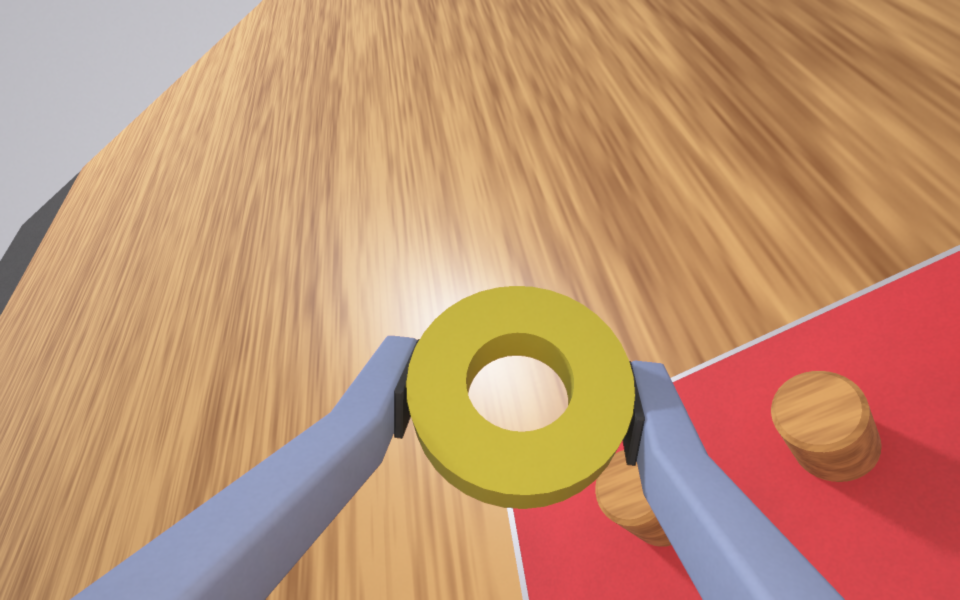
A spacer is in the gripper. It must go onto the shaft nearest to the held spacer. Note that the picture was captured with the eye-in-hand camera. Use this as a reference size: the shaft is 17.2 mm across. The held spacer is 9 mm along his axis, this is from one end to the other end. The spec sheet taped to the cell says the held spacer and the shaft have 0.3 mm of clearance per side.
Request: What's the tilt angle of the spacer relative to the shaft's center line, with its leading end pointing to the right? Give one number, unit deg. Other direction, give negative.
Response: -33
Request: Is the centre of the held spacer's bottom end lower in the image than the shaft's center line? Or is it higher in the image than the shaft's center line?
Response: higher
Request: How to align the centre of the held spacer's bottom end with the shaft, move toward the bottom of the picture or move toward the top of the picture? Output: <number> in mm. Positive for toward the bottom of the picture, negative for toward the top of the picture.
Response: +1.8
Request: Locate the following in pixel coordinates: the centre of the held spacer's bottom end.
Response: (517, 400)
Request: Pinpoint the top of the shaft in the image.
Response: (629, 484)
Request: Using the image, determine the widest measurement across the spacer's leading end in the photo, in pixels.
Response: 212 px
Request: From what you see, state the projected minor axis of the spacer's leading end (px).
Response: 196 px
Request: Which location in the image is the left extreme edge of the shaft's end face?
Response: (598, 491)
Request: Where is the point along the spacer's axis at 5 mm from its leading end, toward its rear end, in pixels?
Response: (519, 388)
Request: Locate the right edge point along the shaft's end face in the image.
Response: (661, 477)
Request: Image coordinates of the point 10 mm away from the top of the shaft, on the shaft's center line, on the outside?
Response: (609, 469)
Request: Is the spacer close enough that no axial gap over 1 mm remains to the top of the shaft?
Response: no
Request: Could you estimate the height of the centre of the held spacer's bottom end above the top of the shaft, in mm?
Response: 43.2 mm
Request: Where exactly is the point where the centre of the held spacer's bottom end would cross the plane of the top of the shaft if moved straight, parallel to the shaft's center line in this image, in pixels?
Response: (618, 478)
